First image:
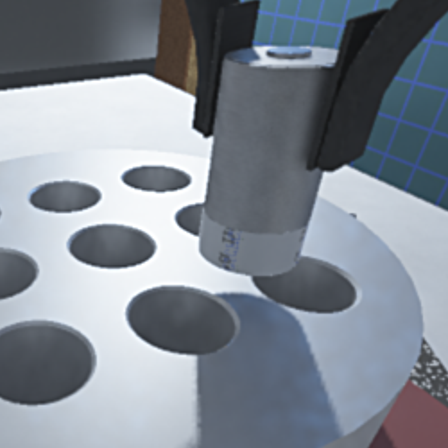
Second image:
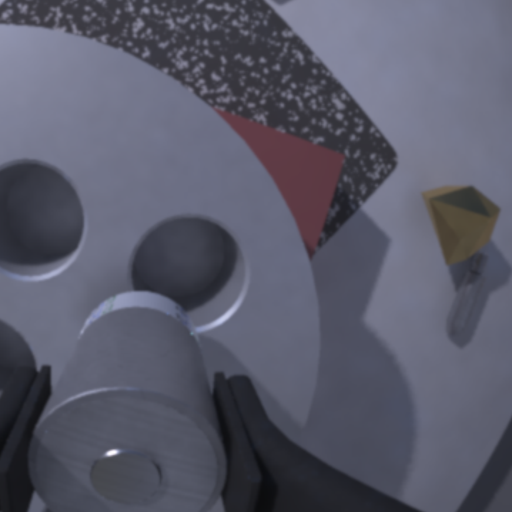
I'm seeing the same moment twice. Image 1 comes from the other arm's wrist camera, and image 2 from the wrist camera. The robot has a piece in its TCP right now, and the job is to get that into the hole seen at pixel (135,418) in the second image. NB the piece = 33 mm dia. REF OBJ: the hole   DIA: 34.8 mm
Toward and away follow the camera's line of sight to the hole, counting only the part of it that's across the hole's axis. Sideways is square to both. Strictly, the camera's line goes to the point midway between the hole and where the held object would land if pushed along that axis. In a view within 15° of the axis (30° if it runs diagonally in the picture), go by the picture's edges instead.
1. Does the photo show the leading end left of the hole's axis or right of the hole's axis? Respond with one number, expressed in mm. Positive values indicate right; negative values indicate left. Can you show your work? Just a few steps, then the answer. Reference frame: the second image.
Leading end at (139,347), hole at (135,418)
Gap along the axis ≈ 13.2 mm
Pushed straight in, it lands at (139,331)
Its miss has a component of 3.0 px right
Scale that way ≈ 3.2 px/mm
Offset = 3.0 / 3.2 = 0.9 mm
=> 0.9

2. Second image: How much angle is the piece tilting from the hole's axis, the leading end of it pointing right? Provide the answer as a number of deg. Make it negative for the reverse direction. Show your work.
Leading end at (139,347)
50 mm back along its center line: (129,440)
If it were straight, that would be at (139,441)
The difference has a component of 9.5 px left
At about 5.5 px/mm, that's 9.5 / 5.5 = 1.7 mm
Its back end leans asin(1.7 / 50) = 2° that way, so its leading end points right
=> 2

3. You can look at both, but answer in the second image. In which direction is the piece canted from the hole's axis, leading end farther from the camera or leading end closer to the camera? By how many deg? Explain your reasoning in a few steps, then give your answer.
Leading end at (139,347)
50 mm back along its center line: (129,440)
If it were straight, that would be at (139,441)
The difference has a component of 0.6 px closer to the camera
At about 4.4 px/mm, that's 0.6 / 4.4 = 0.1 mm
Its back end leans asin(0.1 / 50) = 0° that way
=> 0°

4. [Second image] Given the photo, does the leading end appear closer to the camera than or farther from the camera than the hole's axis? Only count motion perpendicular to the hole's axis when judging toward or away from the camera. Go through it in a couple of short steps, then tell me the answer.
The second image: leading end at (139,347), hole at (135,418)
The first image: leading end at (246,251), hole at (181,316)
Let g be the gap along the axis, d the offset away from the second image's camera, and s the offset to the right in the second image
s ≈ 0.9 mm
In the second image it looks -20.3 mm out along the axis: 0.49 g + 0.87 d = -20.3
In the first image it looks 25.9 mm out along the axis: 0.79 g - 0.51 d - 0.34 s = 25.9
Solving: g = 13.3 mm, d = -30.8 mm
=> closer

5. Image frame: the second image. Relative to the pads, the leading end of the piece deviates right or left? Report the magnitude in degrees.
right, 2°
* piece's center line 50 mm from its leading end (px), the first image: (279,98)
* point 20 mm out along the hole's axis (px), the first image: (189,266)
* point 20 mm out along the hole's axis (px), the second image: (134,451)
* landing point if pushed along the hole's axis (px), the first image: (239,282)
